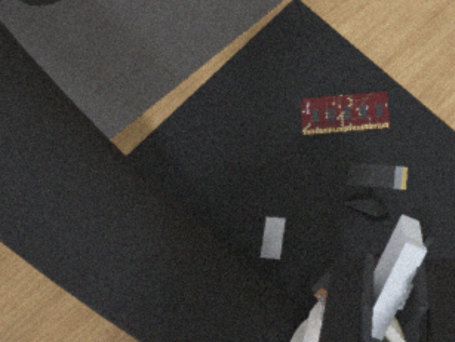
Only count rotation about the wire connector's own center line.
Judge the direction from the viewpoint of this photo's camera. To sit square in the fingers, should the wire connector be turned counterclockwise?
yes
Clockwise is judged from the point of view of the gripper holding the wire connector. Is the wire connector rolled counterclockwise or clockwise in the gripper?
clockwise
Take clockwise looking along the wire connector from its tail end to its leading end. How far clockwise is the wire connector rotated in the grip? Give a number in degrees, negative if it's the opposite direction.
24.4
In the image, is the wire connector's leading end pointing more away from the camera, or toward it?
away
